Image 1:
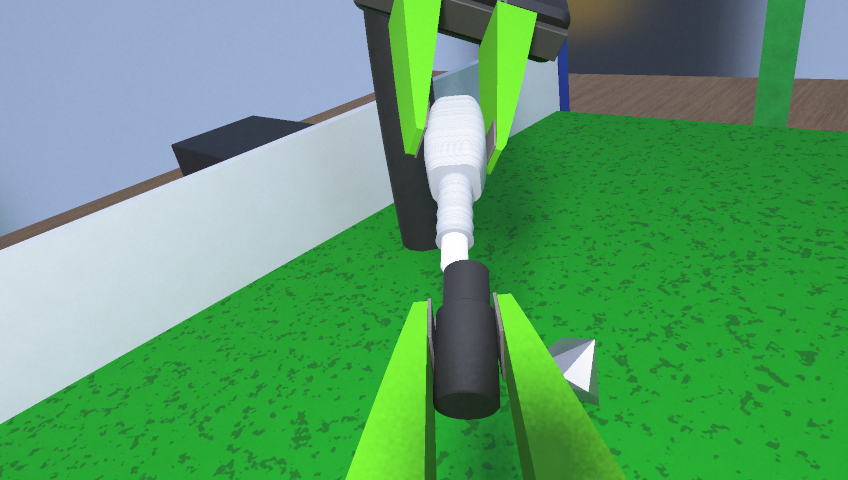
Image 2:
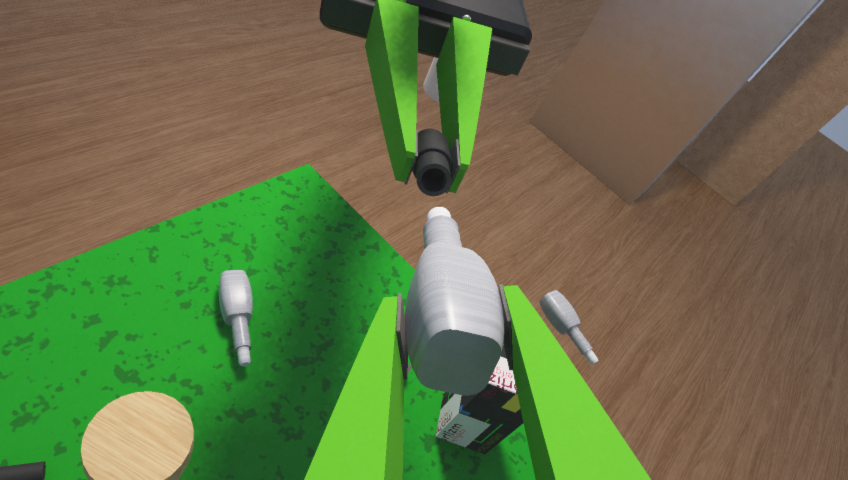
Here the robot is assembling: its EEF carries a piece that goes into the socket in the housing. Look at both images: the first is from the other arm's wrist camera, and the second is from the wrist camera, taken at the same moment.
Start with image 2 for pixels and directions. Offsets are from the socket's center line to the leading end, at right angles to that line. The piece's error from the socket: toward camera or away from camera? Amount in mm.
Away from camera, 10.4 mm.
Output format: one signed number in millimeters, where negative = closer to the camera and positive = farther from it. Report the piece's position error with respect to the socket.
10.4
